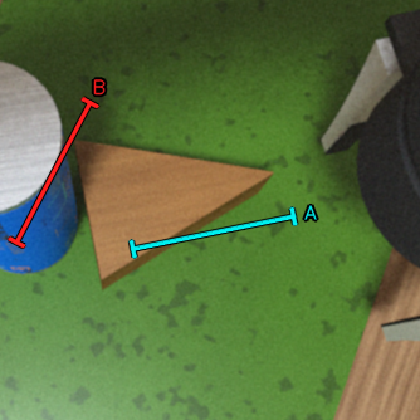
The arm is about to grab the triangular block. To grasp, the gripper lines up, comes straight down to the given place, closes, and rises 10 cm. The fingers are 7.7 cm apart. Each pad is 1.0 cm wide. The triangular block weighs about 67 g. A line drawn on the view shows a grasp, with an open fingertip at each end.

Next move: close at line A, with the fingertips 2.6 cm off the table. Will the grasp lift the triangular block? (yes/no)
no
